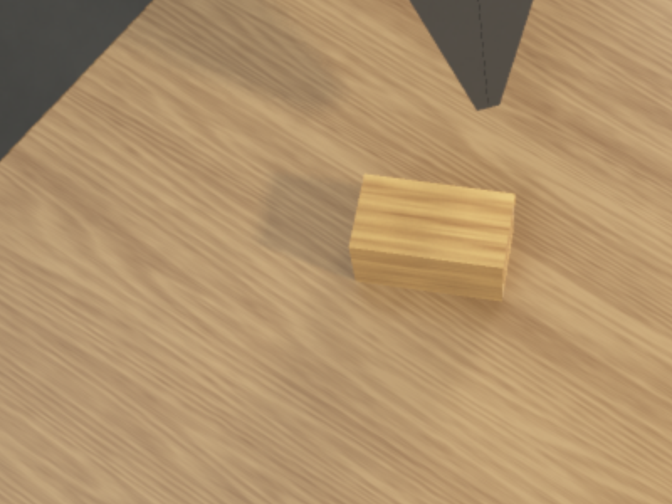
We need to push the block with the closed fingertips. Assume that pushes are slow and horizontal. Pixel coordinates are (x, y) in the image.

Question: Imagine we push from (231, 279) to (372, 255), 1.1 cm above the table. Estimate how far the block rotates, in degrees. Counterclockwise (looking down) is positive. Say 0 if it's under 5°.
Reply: 0
